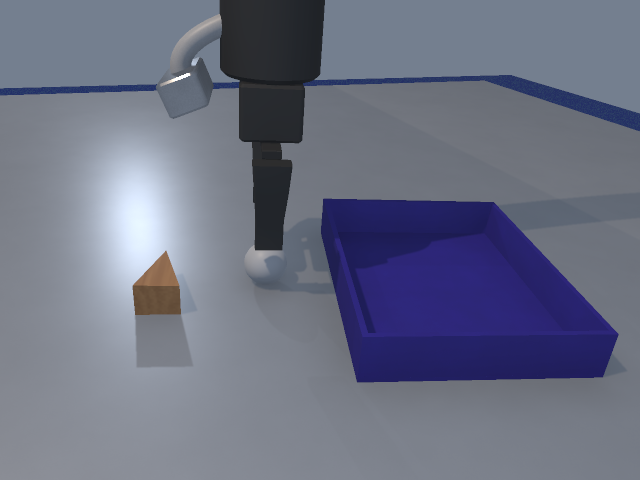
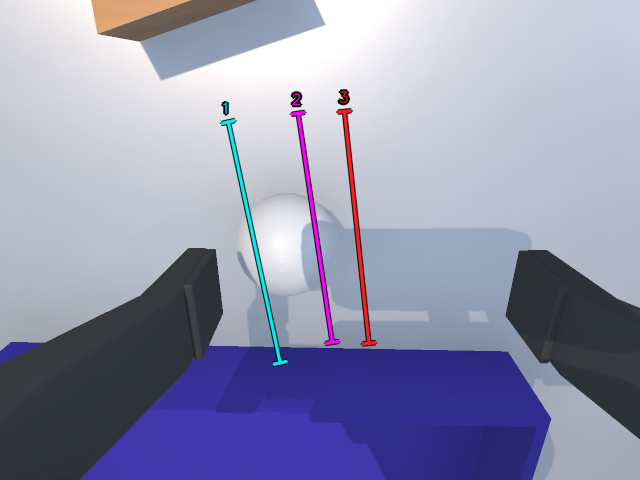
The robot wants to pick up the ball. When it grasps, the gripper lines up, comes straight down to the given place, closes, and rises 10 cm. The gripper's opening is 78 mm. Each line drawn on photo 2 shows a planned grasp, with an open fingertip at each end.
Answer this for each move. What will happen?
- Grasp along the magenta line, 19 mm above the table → It's held firmly, and lifts cleanly.
